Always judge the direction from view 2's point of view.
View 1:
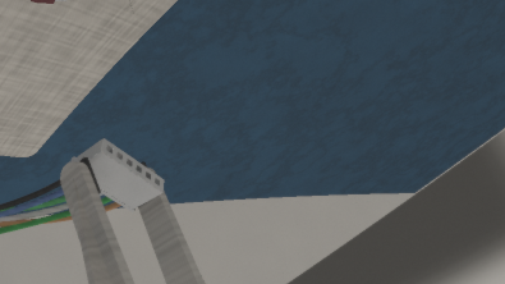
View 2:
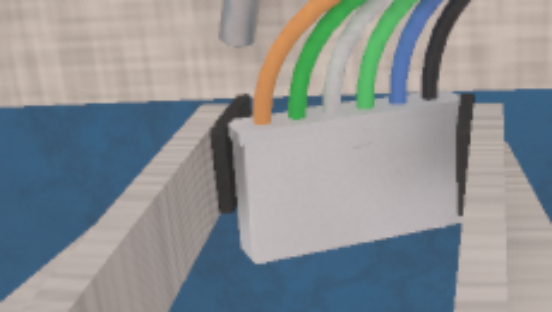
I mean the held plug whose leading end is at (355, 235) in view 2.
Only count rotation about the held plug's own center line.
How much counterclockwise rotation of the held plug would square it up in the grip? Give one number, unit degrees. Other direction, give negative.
-30
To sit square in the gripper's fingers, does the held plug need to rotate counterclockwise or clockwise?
clockwise
